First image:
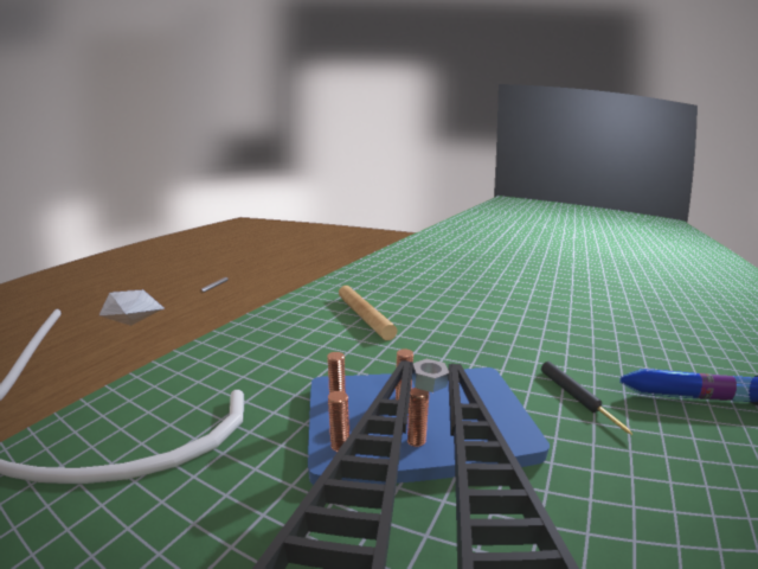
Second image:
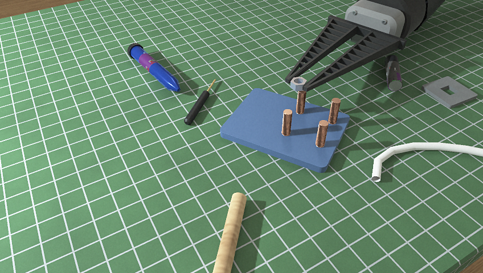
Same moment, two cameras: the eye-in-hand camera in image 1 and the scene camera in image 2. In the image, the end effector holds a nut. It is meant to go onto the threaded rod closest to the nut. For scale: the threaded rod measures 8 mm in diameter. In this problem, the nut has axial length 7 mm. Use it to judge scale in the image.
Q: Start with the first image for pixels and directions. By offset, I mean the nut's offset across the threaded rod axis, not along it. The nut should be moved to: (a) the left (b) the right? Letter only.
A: a
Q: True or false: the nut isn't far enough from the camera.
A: False
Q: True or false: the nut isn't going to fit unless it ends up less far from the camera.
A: True
